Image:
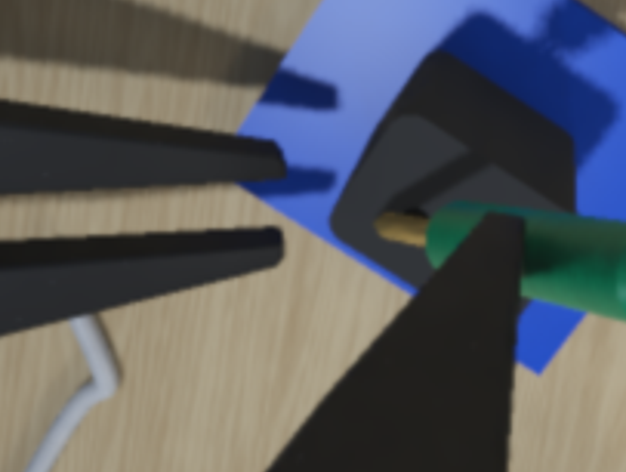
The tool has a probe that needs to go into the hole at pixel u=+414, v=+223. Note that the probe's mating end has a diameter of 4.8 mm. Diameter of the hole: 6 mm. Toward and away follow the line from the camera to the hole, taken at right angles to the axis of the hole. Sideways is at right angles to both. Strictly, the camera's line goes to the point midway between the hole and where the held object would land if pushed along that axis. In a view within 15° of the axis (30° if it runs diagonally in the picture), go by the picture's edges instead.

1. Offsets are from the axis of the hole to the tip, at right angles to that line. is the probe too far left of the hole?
yes
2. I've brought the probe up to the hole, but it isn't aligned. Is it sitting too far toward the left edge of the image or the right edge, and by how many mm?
The left edge, 7.3 mm
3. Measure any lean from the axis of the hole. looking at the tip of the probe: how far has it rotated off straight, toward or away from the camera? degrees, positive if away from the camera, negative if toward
+26.3°
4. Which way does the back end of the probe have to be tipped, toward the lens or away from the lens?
Away from the lens
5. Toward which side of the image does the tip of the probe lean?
Left
